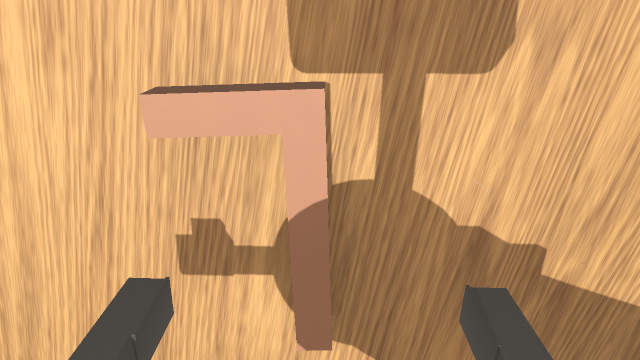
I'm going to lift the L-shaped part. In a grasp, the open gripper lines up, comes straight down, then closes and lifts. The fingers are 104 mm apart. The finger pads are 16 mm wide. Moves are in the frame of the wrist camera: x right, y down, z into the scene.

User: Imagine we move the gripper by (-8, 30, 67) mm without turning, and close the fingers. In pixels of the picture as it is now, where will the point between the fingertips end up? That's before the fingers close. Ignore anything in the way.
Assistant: (302, 320)

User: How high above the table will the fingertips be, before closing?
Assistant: 7 mm

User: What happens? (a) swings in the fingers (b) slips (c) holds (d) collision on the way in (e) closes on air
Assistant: c

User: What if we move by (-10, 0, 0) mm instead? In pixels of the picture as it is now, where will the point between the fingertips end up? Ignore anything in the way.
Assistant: (290, 299)

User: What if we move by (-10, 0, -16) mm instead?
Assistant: (286, 313)

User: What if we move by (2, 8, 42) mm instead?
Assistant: (321, 291)

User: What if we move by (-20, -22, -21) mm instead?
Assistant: (250, 247)

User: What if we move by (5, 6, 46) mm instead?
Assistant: (327, 283)
